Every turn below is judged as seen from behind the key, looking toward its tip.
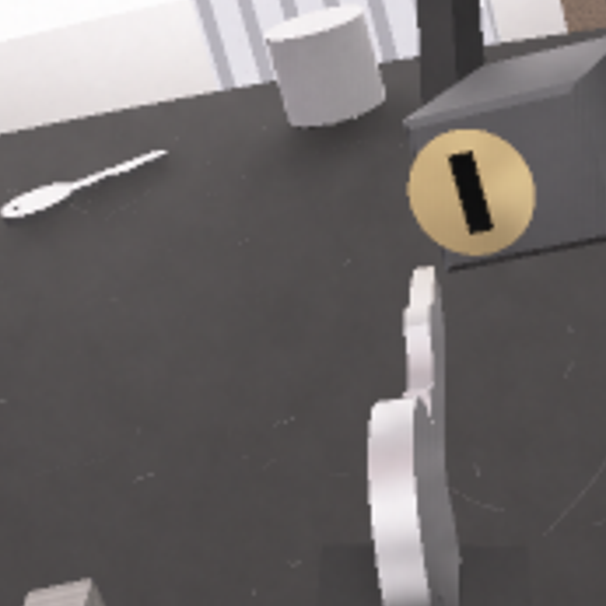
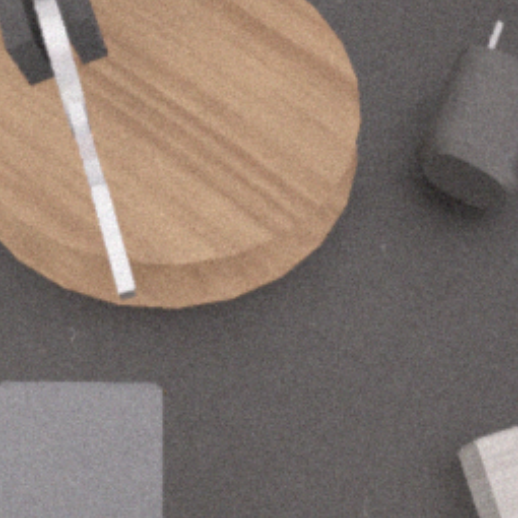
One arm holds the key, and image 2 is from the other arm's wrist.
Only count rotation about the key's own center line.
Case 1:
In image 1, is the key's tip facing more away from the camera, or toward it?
away
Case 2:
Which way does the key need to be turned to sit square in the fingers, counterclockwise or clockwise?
clockwise
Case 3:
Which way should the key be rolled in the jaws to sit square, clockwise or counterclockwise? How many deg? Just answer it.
11 degrees clockwise
